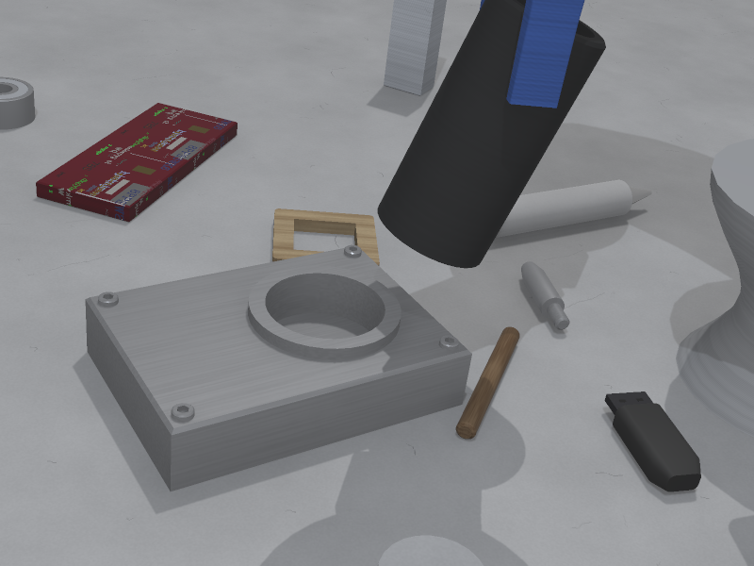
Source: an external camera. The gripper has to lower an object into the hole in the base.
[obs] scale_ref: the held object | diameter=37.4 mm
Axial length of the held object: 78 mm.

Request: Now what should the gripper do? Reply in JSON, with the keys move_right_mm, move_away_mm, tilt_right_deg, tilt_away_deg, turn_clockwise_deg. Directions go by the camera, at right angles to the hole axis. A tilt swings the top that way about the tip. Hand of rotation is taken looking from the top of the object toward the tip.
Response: {"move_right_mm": -30.0, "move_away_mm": -16.6, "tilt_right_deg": -19, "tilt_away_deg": -4, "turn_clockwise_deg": 0}
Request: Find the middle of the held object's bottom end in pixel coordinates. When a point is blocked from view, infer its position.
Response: (430, 233)
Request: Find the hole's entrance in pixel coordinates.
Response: (325, 304)
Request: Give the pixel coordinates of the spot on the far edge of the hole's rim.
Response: (331, 274)
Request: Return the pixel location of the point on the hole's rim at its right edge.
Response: (385, 312)
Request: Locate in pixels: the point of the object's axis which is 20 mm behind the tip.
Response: (458, 180)
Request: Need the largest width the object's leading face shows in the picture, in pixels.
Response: 117
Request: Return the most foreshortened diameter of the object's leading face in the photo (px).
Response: 42
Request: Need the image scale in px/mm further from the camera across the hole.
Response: 1.7
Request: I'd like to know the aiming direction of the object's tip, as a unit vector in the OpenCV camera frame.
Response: [-0.43, 0.80, 0.42]
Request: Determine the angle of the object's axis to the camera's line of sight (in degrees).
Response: 69
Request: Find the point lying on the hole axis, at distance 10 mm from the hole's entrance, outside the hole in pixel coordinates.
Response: (328, 277)
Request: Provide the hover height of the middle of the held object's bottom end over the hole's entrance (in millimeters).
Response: 21
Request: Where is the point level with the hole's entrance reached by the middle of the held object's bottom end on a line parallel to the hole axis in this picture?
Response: (421, 289)
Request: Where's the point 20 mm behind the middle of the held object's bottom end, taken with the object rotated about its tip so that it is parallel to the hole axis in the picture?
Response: (439, 177)
